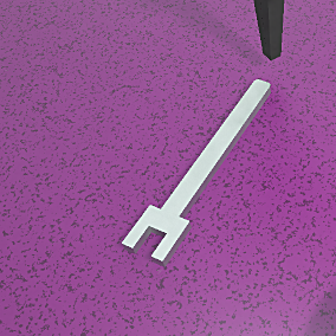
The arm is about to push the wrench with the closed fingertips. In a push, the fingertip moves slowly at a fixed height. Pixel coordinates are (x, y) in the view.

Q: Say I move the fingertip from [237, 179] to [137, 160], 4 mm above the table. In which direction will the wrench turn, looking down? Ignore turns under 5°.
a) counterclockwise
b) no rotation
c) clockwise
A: c
